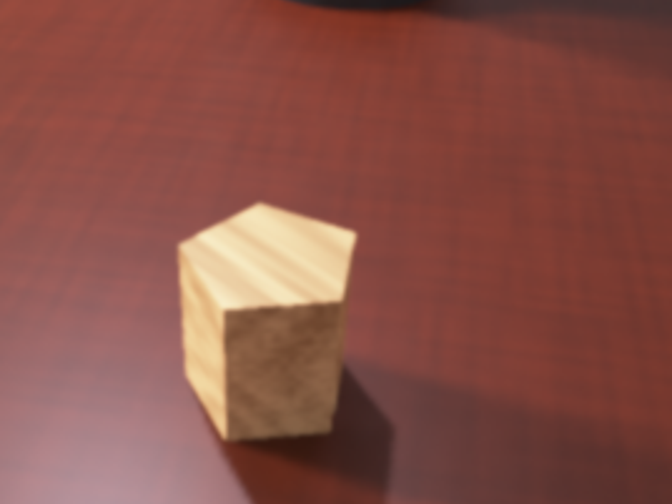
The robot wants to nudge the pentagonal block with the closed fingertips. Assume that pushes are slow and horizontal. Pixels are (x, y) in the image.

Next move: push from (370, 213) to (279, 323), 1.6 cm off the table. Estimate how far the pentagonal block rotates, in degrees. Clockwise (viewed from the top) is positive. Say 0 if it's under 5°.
0
